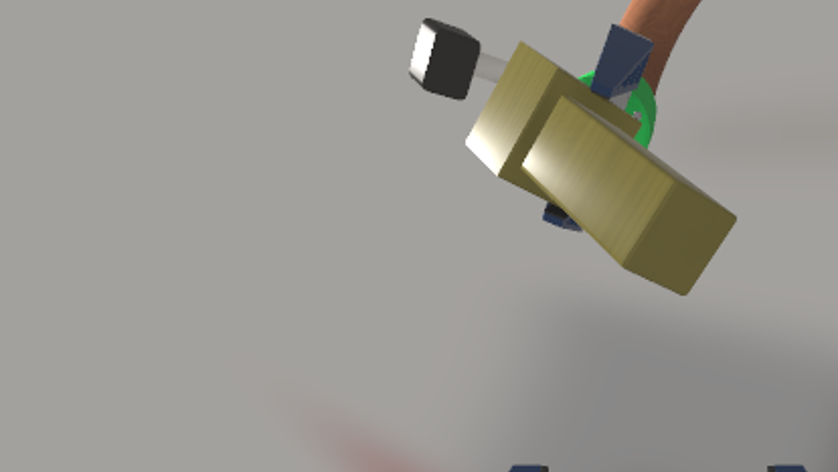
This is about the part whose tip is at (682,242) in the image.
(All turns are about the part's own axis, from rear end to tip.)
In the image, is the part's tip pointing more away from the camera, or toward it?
Toward

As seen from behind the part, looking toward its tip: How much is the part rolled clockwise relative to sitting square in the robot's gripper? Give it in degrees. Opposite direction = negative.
-12
